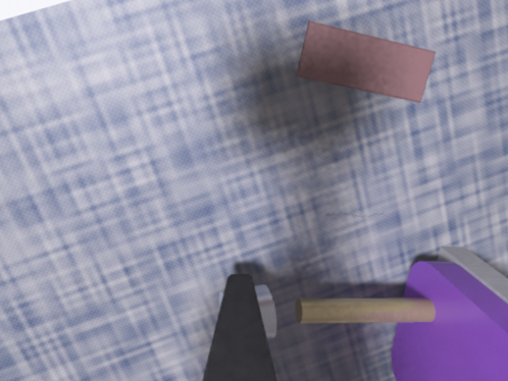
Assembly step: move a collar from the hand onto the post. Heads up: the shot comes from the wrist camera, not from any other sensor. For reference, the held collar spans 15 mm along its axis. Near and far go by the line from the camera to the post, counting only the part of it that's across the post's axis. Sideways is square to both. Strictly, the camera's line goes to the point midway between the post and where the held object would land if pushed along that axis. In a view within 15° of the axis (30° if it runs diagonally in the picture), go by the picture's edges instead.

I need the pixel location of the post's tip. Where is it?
(298,310)

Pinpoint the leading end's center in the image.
(268,310)

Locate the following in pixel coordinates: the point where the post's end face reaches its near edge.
(302,310)

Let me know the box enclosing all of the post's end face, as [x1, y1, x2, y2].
[295, 298, 302, 323]

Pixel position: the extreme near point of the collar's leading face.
(276,310)

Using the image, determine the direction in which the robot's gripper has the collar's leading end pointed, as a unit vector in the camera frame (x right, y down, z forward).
[0.96, -0.07, 0.28]

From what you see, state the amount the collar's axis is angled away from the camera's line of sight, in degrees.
75°

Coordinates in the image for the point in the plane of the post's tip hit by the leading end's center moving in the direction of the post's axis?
(298,310)

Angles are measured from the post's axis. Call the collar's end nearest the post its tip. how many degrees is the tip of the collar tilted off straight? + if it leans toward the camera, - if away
-2°

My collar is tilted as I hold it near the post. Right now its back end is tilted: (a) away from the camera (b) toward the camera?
b

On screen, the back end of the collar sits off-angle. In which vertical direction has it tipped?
Down

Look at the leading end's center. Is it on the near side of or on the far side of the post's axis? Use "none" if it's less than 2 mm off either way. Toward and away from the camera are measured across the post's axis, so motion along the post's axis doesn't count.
none
